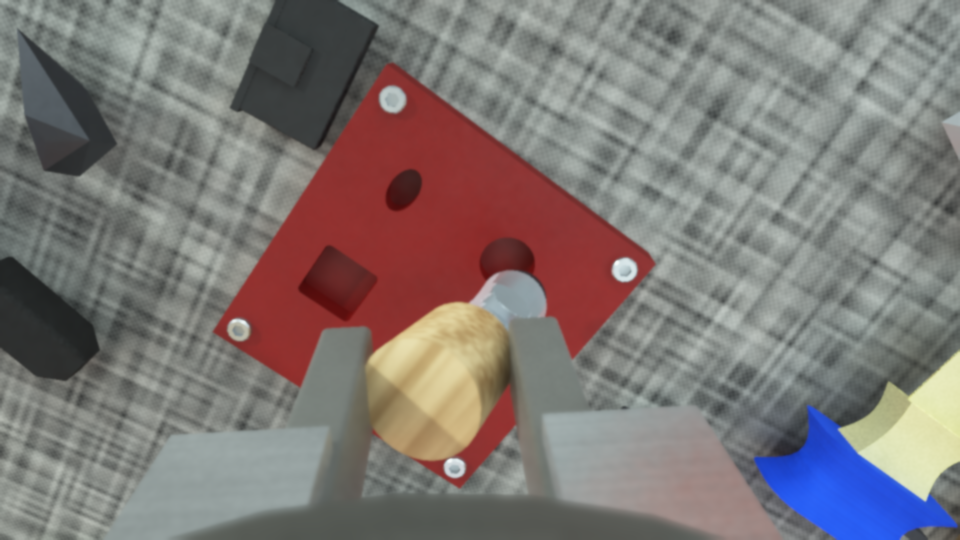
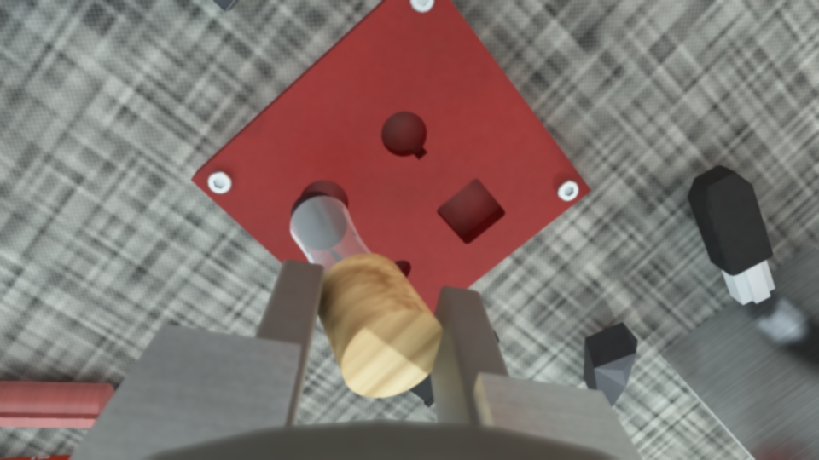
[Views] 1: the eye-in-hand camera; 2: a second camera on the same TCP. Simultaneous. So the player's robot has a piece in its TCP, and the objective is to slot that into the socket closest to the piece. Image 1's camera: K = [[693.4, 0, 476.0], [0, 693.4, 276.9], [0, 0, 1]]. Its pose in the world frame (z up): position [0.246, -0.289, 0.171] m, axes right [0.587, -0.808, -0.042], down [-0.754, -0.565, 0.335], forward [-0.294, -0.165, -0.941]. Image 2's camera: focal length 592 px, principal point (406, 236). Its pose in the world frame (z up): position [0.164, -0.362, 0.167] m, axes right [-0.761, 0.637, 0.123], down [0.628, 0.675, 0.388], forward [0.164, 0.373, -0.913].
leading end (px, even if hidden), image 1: (521, 295)
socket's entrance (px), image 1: (507, 264)
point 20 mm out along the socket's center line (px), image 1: (507, 293)
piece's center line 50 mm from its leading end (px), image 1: (437, 381)
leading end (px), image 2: (313, 211)
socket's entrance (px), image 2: (324, 203)
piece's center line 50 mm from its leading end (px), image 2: (380, 330)
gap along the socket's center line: 15 mm
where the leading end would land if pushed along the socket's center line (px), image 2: (314, 192)
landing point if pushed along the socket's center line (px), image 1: (519, 273)
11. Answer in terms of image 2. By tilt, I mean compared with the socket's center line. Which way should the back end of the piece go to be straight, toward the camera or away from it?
Toward the camera, by 7°.
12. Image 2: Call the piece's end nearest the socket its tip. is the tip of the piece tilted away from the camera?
no
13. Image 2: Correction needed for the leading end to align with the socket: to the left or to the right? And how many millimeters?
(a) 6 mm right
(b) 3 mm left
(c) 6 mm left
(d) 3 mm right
d
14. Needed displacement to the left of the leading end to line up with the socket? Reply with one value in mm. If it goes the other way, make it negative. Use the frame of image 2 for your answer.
-3
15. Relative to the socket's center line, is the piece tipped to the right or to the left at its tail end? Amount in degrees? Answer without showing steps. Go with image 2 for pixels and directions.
right, 16 degrees
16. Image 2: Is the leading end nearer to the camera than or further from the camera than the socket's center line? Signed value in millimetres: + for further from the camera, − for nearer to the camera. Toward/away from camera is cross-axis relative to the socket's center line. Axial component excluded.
-3
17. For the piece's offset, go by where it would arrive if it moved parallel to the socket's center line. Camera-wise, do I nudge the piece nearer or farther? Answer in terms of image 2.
farther
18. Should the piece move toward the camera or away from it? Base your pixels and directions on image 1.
toward
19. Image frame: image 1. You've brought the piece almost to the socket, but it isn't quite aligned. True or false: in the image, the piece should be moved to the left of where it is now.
True
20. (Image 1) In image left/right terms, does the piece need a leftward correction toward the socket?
Yes
